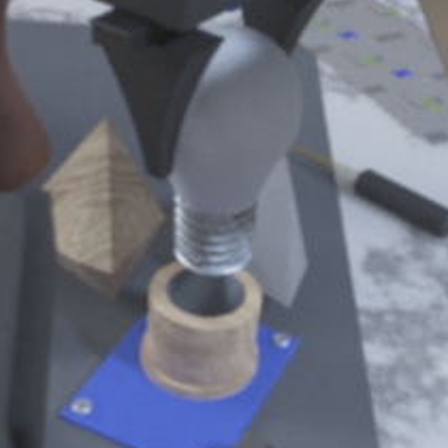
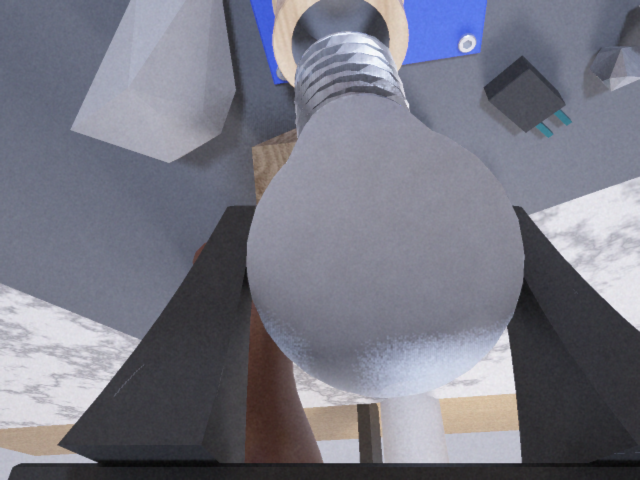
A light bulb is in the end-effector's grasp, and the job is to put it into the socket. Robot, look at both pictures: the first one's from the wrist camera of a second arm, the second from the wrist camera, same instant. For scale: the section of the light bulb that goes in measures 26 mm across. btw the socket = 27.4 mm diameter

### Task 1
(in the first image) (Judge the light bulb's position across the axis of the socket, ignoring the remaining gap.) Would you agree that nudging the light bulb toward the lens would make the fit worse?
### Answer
Yes

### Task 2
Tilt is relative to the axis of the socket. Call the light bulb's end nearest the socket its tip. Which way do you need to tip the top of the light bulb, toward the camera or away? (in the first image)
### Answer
away

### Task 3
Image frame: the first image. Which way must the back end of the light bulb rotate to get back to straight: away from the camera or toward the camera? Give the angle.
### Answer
Away from the camera, 4°

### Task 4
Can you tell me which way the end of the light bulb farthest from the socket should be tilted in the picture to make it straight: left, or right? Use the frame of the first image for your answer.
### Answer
Right

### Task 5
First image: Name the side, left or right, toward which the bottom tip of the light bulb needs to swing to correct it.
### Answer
left

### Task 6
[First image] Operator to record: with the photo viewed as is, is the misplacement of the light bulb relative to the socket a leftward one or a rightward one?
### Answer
Rightward

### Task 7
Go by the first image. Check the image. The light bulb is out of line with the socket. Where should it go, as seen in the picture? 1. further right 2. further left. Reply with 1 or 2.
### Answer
2
